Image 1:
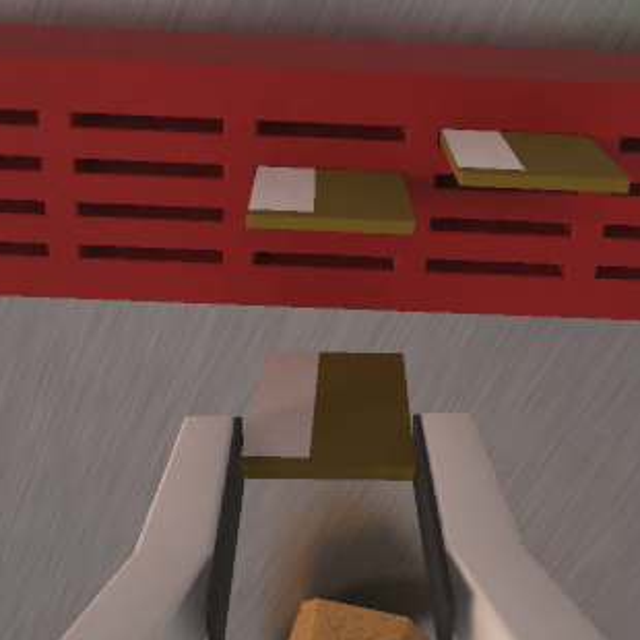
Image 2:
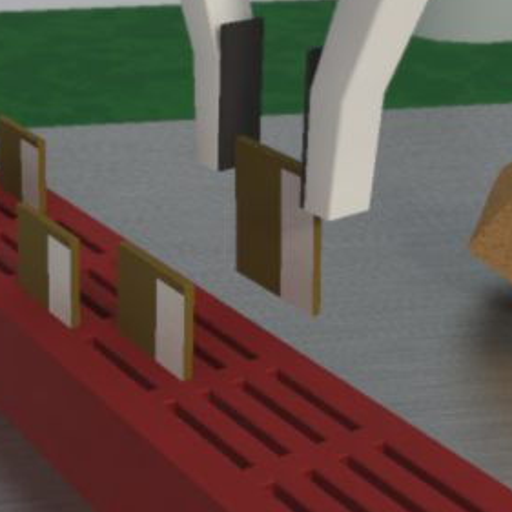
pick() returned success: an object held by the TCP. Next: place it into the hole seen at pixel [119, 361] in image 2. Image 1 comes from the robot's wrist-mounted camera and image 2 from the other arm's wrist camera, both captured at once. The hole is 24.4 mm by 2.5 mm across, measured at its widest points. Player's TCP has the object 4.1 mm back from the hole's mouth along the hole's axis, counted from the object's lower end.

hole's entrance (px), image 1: (332, 132)
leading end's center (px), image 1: (333, 357)
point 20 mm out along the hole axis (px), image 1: (334, 175)
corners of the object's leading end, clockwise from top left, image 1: (265, 351), (403, 352), (402, 363), (265, 362)
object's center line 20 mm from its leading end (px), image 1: (330, 423)
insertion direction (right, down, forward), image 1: [-0.01, -0.34, 0.94]
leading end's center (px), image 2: (276, 292)
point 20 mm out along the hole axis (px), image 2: (119, 267)
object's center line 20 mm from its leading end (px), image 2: (276, 207)
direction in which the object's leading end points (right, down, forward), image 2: [0.06, 0.92, 0.39]
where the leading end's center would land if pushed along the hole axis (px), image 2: (276, 310)
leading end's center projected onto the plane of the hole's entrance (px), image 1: (333, 344)
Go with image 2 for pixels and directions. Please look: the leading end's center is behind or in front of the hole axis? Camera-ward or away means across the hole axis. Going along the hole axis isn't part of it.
behind
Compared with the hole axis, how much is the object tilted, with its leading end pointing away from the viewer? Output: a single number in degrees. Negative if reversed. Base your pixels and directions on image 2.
5
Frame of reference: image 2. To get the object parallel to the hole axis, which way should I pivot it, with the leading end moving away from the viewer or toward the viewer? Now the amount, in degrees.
5 degrees toward
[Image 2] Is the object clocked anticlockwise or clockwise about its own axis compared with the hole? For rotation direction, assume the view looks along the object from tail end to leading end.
anticlockwise
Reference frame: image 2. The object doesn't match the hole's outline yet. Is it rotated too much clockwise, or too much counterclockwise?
It's rotated too much counterclockwise.
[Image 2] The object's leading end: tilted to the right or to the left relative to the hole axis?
right
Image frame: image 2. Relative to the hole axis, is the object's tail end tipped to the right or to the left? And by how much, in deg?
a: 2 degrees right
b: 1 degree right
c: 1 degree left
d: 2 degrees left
d
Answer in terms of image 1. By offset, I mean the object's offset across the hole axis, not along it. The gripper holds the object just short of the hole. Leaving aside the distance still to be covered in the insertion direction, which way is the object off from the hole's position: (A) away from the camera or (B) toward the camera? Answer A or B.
A
